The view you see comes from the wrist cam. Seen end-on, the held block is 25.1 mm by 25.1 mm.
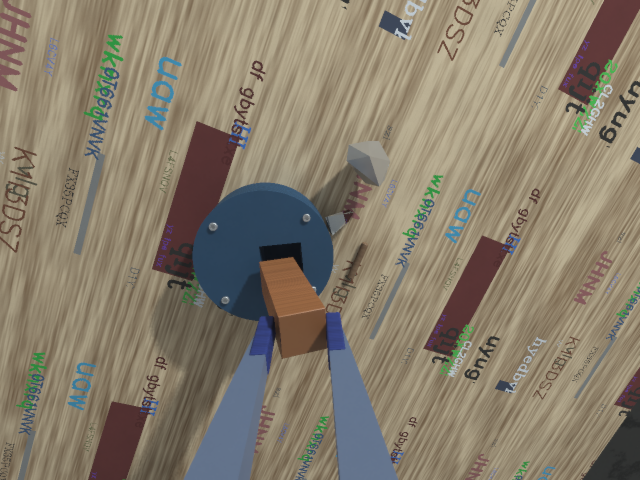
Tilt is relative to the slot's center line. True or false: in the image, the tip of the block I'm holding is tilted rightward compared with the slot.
False

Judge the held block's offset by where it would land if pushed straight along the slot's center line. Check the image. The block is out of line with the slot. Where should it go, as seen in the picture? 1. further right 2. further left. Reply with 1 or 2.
1

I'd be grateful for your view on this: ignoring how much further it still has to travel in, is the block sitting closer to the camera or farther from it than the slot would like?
farther

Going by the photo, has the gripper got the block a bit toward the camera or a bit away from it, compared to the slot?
A bit away from the camera, 7.2 mm.
